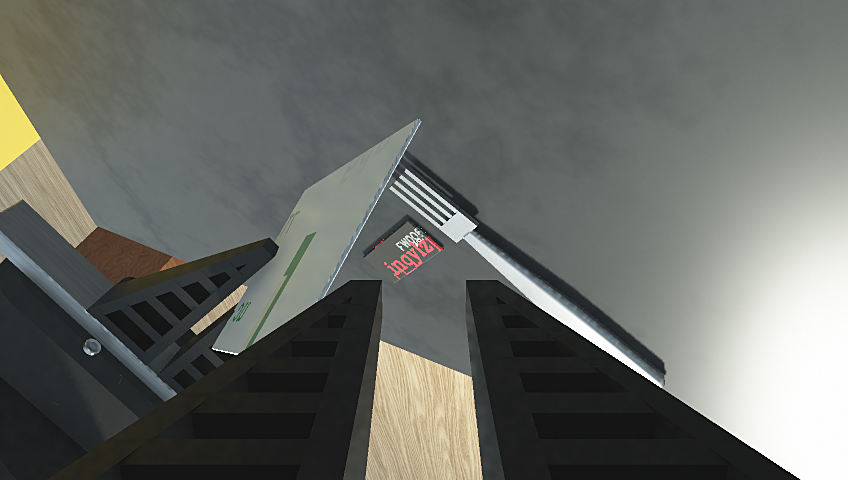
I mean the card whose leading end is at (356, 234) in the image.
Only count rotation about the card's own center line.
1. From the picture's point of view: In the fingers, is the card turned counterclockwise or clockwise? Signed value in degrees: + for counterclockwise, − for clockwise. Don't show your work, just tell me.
15
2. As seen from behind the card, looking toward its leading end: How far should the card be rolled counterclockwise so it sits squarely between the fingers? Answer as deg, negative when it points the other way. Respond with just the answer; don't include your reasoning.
15
